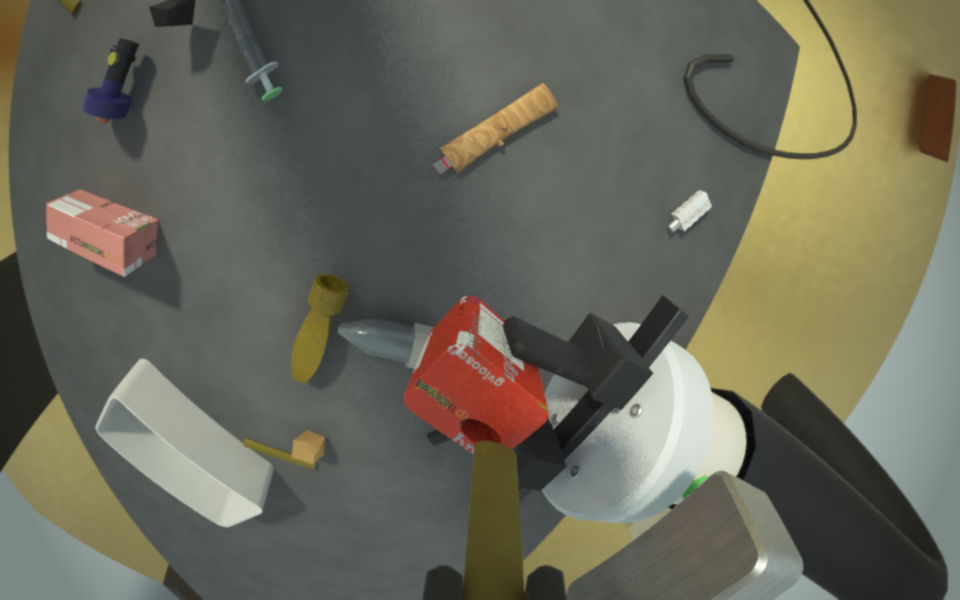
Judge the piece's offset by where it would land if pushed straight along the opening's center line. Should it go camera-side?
Yes.
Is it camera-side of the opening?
No.
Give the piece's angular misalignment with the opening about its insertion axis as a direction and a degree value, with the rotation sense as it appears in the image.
anticlockwise 18 deg
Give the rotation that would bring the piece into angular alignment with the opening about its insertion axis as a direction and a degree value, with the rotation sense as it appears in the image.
clockwise 18 deg
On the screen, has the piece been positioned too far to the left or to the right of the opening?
It has been positioned too far to the right.
